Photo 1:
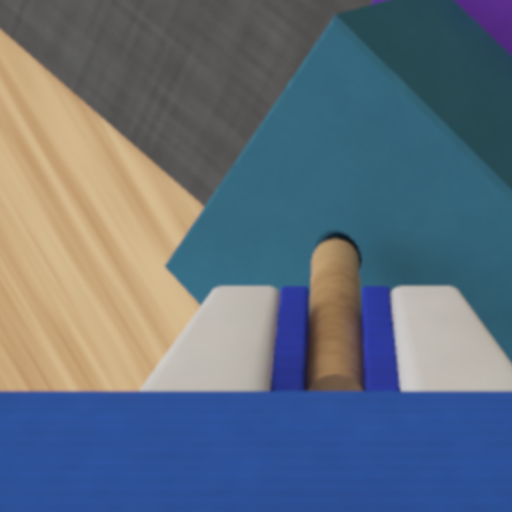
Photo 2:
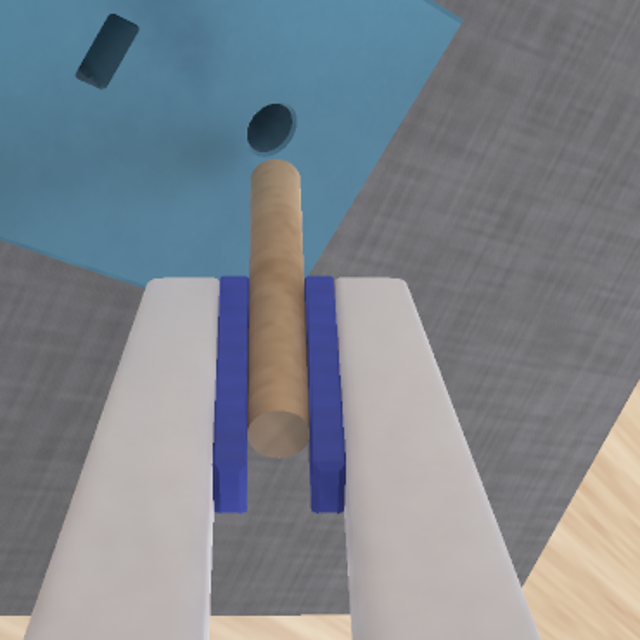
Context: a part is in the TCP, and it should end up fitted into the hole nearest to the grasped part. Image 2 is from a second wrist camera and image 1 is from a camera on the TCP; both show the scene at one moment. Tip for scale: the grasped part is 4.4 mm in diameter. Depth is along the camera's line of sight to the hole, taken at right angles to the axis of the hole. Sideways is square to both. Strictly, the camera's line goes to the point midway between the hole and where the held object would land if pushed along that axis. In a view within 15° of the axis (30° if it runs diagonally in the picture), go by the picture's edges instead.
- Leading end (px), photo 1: [335, 261]
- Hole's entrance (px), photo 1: [338, 257]
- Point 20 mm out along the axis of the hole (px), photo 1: [215, 321]
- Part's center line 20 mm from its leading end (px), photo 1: [335, 338]
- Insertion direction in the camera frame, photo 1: [0.54, -0.28, 0.80]
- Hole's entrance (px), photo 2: [271, 129]
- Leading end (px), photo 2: [275, 180]
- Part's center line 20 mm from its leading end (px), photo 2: [277, 319]
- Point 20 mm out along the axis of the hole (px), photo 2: [404, 229]
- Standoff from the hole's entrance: 5 mm
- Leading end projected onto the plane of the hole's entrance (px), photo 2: [243, 154]
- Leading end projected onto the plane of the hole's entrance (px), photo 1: [365, 246]
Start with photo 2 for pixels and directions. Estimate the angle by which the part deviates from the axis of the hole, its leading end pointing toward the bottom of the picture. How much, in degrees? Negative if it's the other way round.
-24
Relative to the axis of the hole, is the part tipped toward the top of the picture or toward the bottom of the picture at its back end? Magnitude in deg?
Down, 24°
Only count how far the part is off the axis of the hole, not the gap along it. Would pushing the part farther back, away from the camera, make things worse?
No
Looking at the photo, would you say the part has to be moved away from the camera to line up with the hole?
Yes
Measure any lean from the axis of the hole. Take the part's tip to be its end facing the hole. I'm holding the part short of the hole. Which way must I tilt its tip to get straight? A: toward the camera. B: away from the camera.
A
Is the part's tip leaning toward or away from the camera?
It's leaning away from the camera.
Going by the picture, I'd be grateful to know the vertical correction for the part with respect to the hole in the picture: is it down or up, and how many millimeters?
Up, 3 mm
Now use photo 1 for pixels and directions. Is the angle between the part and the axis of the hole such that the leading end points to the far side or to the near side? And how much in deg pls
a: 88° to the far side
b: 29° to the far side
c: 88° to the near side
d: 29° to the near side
b
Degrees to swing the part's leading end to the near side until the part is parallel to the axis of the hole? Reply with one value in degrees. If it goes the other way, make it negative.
+29
